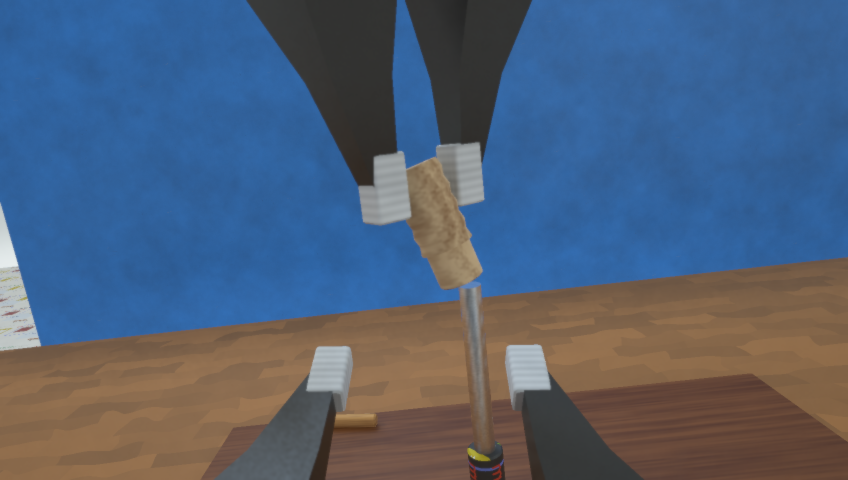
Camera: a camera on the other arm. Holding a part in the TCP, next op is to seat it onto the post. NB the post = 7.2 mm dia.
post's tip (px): (469, 284)
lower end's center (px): (461, 279)
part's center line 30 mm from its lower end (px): (416, 177)
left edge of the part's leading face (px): (440, 288)
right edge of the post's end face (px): (480, 283)
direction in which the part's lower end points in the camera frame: [0.41, 0.90, 0.16]
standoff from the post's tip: 8.6 mm
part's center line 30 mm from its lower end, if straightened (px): (451, 168)
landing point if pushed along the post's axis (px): (464, 309)
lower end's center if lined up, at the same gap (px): (467, 258)

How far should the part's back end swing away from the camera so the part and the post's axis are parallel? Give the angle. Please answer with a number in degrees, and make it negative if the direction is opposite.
0

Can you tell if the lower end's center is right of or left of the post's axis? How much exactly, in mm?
left, 2.1 mm

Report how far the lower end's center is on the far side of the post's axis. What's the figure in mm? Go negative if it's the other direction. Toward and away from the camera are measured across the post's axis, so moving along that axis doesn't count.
-22.1

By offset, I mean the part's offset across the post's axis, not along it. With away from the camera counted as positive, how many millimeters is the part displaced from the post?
-22.1 mm

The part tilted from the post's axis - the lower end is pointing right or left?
right
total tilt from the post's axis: 18 degrees
